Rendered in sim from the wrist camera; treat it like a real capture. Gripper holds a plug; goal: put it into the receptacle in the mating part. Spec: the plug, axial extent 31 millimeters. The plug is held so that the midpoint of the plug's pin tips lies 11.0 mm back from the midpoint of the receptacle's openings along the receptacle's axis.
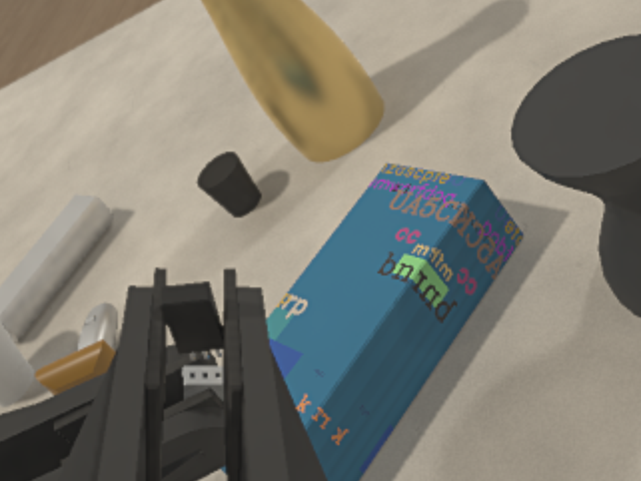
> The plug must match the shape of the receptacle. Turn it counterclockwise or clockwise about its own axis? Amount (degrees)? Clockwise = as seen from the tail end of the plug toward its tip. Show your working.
Across its tip, its midline runs from (191, 358) to (221, 355)
Matched to the receptacle, that would run from (191, 357) to (221, 355)
So it's rolled about 2° counterclockwise
Answer: Clockwise, 2°
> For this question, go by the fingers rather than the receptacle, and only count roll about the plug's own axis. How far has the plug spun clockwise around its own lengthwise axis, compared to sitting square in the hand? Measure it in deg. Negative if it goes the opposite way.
-4
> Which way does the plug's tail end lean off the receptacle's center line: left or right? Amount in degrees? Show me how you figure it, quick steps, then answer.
Tip at (206, 356)
30 mm back along its center line: (185, 295)
If it were straight, that would be at (208, 272)
The difference has a component of 22.3 px left
At about 5.88 px/mm, that's 22.3 / 5.88 = 3.8 mm
Its tail end leans asin(3.8 / 30) = 7° that way, so its tip points right
Answer: Left, 7°
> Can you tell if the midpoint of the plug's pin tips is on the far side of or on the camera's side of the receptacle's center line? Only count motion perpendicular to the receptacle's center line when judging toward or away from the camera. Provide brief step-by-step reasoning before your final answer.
Tip at (206, 356), receptacle at (205, 375)
Gap along the axis ≈ 11.0 mm
Pushed straight in, it lands at (205, 382)
Its miss has a component of 7.5 px towards the camera
Scale that way ≈ 4.72 px/mm
Offset = 7.5 / 4.72 = 1.6 mm
Answer: Camera's side
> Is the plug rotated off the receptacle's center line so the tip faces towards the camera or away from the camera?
Away
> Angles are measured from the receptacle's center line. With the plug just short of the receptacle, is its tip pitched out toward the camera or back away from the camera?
Back away from the camera
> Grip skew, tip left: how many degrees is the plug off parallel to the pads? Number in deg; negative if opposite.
-7
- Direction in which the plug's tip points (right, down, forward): [0.12, 0.59, 0.80]
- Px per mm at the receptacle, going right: 5.0
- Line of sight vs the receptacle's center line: 26°
